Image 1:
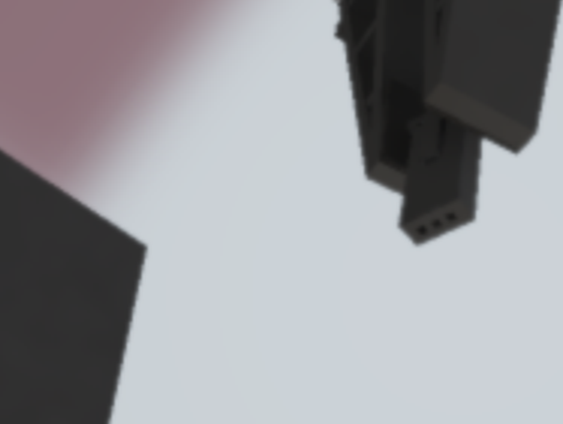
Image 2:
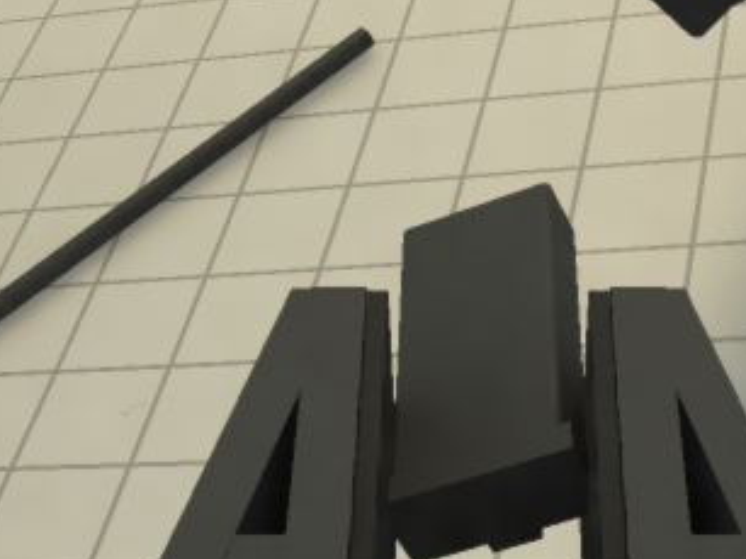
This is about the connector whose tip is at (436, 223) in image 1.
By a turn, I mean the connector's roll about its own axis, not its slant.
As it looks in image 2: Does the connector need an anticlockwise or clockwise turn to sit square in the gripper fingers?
Clockwise
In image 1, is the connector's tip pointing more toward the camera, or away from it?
Toward
